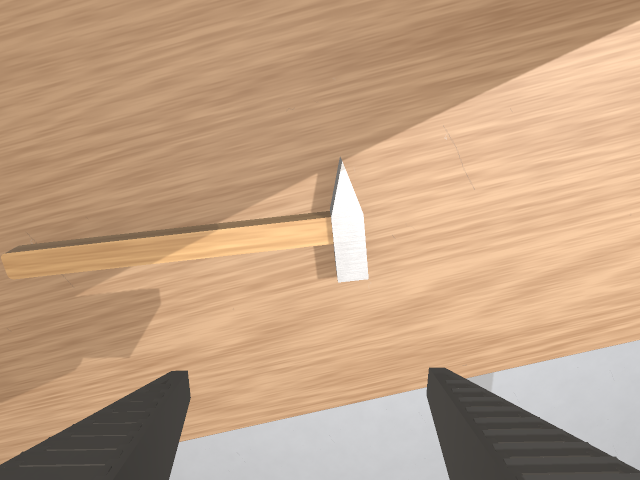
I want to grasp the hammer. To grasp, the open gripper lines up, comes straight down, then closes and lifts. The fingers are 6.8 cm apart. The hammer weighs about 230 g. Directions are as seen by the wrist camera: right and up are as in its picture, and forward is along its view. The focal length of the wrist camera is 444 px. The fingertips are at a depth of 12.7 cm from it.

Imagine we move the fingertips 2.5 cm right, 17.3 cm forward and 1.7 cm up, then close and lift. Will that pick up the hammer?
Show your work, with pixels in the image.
Open fingertips: [301, 275] and [401, 274]
Their height above the table: 1.0 cm
Way in: clear.
The fingers overlap it by 1.0 cm from their tips.
Width at the pads: 2.0 cm
Once gripped, the pads press on it head-on.
Weight: about 230 g
Center of mass: [320, 232], 3.6 cm horizontally from the middle of where it's gripped
The pads can hold that.
Answer: Yes
